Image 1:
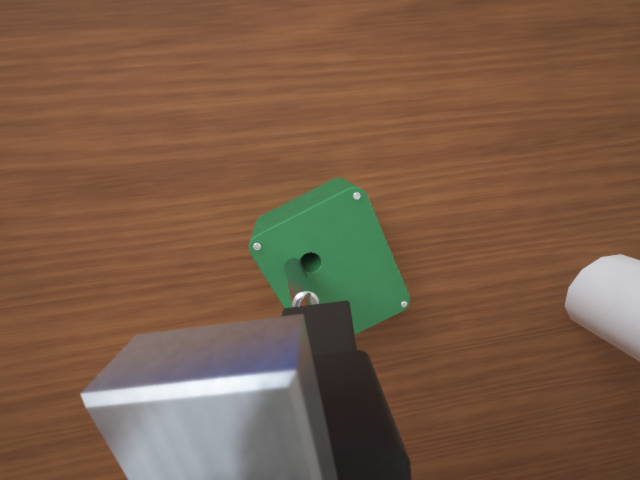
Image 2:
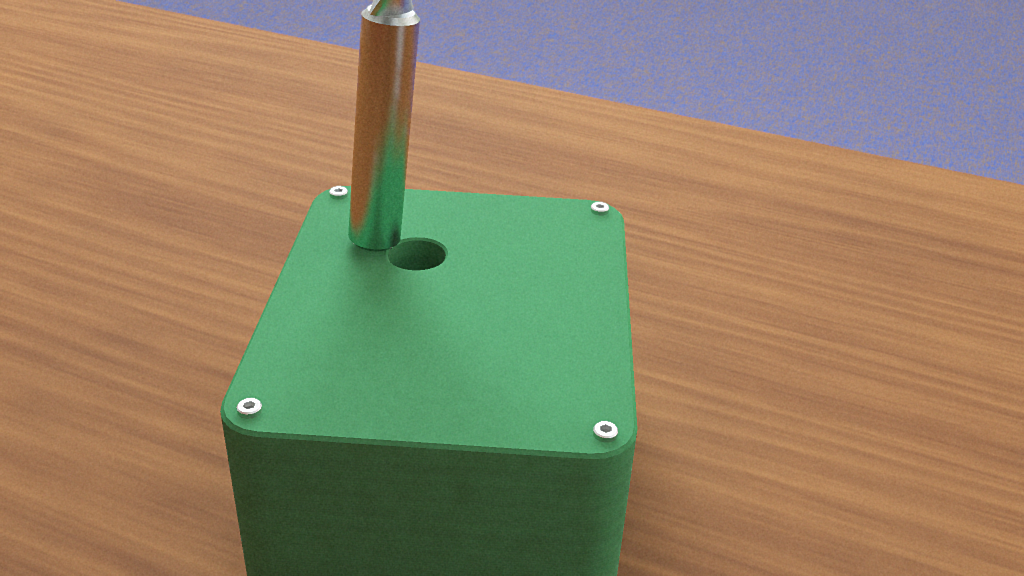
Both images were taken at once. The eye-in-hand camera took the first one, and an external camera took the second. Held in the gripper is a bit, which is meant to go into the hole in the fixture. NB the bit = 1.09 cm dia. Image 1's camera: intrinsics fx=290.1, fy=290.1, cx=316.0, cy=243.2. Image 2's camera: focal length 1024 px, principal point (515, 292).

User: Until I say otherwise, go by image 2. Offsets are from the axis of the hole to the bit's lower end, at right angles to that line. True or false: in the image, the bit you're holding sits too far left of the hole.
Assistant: True

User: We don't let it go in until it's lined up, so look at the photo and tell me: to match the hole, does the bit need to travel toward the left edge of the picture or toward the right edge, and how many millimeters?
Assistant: Toward the right edge, 8.8 mm

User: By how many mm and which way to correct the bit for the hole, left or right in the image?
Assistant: 8.8 mm right

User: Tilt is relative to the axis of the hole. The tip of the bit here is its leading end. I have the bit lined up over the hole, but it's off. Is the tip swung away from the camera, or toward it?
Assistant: Toward the camera.

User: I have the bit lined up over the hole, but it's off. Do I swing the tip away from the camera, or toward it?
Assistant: Away from the camera.

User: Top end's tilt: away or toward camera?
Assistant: away

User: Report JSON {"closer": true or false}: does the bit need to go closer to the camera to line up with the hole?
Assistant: {"closer": true}

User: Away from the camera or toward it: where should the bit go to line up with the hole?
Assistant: Toward it

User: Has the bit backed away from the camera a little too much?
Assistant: Yes

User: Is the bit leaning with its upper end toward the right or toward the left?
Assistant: Its upper end is leaning toward the right.
